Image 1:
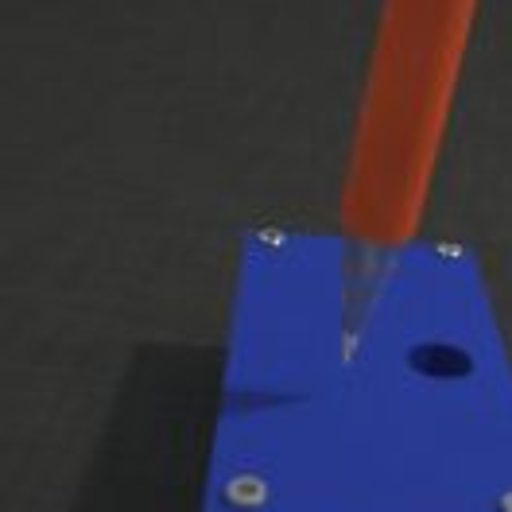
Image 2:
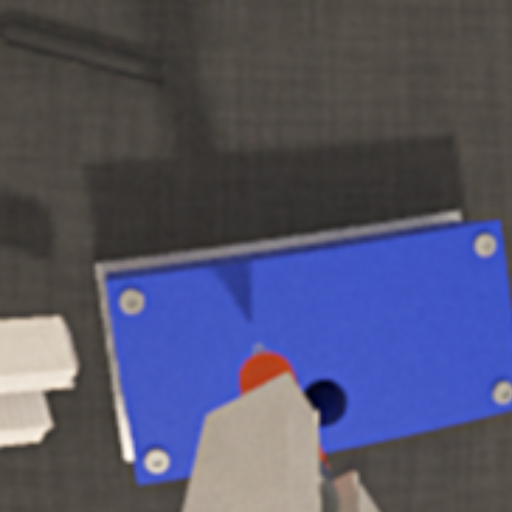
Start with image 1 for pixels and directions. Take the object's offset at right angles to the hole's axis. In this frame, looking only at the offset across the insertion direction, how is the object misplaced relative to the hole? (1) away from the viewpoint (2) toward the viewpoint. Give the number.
2

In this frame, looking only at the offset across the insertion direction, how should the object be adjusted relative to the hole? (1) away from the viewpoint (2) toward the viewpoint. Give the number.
1

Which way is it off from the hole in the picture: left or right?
Left

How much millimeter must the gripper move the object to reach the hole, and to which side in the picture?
16.1 mm to the right

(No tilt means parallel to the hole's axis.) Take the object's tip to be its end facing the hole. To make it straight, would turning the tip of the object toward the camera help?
Yes

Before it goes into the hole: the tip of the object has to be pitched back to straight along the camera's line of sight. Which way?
Toward the lens

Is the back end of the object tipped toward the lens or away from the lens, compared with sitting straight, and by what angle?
Toward the lens, 6°

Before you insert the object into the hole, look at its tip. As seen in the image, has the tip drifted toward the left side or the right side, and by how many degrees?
The left side, 7 degrees
